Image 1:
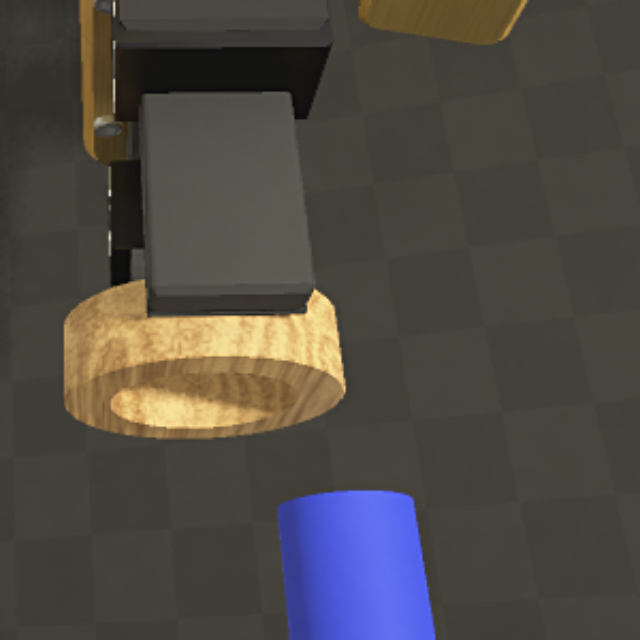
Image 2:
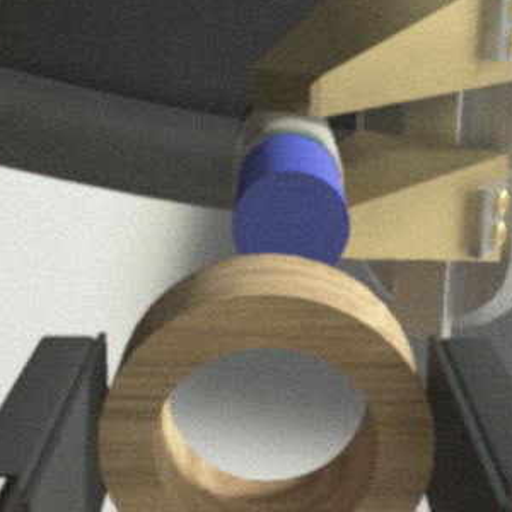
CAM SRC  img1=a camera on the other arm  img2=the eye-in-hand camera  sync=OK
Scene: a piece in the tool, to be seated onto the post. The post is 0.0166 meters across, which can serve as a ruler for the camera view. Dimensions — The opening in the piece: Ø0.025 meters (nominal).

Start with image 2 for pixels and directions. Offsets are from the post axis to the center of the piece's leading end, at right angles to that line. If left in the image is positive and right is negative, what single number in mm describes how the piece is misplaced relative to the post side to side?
+3.6 mm
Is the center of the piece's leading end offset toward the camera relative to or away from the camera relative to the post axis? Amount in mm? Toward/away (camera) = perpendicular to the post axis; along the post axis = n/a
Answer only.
16.1 mm away
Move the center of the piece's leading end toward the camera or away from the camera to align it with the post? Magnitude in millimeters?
16.1 mm toward
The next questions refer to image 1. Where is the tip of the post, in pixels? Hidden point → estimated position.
x=344, y=505
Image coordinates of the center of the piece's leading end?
x=203, y=402
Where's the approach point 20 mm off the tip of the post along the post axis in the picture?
x=324, y=351
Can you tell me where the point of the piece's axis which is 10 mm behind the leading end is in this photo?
x=198, y=331
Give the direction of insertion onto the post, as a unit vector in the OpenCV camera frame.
[0.02, 0.87, -0.49]
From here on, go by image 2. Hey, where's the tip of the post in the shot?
x=291, y=227
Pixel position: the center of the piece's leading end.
x=267, y=392
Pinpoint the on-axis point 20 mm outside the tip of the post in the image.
x=295, y=293
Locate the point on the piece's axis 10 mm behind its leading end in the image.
x=266, y=446
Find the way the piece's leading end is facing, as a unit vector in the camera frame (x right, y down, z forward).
[-0.01, -0.20, 0.98]
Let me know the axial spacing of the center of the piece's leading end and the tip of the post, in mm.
14.3
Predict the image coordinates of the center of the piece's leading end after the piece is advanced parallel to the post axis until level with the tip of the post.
x=267, y=334
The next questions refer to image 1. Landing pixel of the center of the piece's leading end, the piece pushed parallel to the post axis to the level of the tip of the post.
x=211, y=513
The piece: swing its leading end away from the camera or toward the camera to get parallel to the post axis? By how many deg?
0 degrees
